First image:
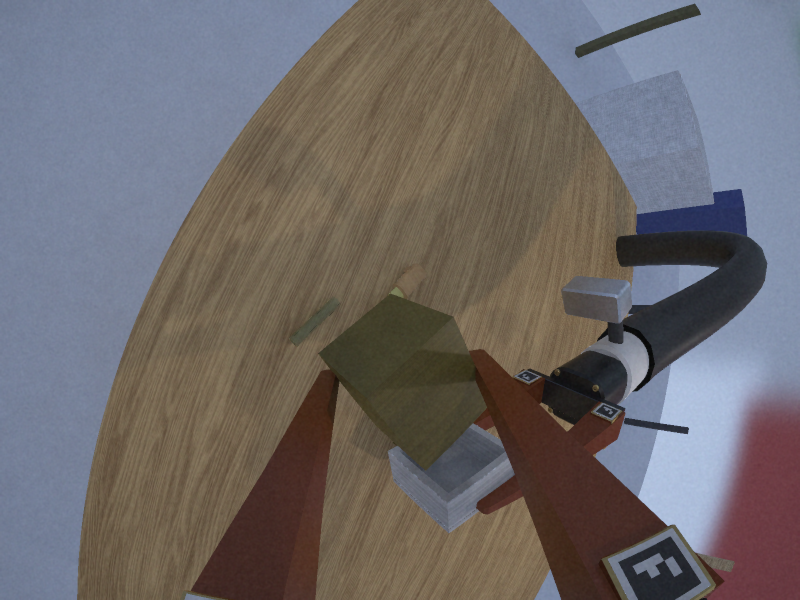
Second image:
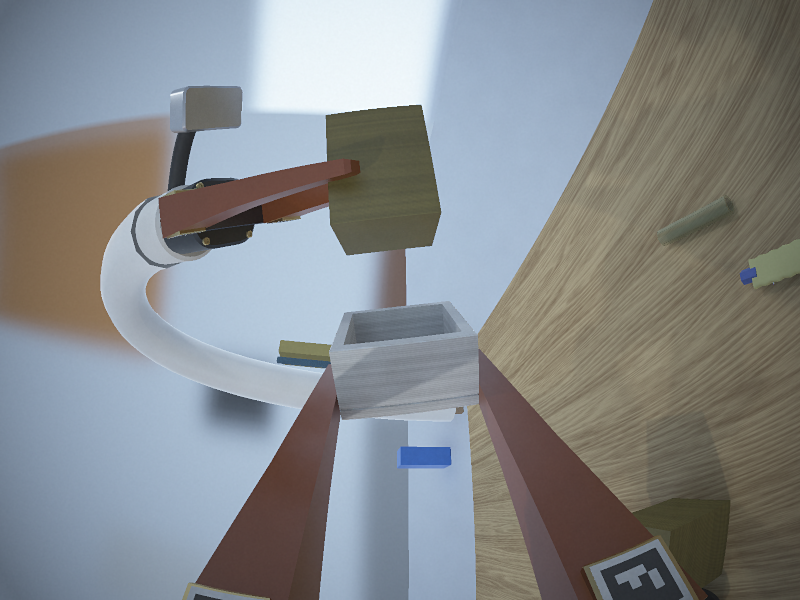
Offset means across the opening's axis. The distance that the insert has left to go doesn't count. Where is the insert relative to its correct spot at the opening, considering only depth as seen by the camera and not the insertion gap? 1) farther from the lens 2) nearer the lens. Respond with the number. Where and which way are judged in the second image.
1
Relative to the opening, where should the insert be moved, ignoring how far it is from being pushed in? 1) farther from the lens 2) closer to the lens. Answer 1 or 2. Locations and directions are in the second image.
2
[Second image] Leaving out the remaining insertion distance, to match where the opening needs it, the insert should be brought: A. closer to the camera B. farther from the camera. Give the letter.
A
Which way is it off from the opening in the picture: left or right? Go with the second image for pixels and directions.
Left
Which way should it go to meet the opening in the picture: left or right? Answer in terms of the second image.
Right
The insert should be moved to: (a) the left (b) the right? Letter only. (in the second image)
b
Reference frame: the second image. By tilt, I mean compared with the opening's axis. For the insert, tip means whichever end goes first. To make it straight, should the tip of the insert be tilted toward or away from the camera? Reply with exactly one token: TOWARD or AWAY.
AWAY
